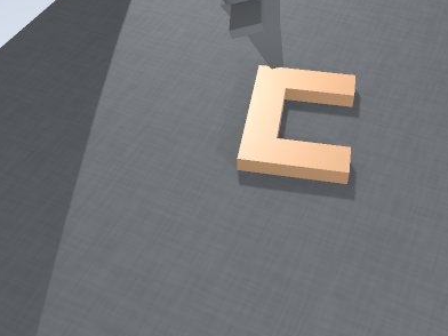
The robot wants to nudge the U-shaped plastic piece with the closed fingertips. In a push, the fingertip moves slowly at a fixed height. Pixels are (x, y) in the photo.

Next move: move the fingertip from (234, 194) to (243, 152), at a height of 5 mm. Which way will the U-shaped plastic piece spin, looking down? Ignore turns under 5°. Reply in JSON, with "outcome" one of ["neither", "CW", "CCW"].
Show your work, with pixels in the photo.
In the photo, it goes mostly up.
The center of mass is at (290, 119).
The push's line passes left of the center of mass.
Pushing up, left of the center of mass, turns it clockwise.
Answer: {"outcome": "CW"}
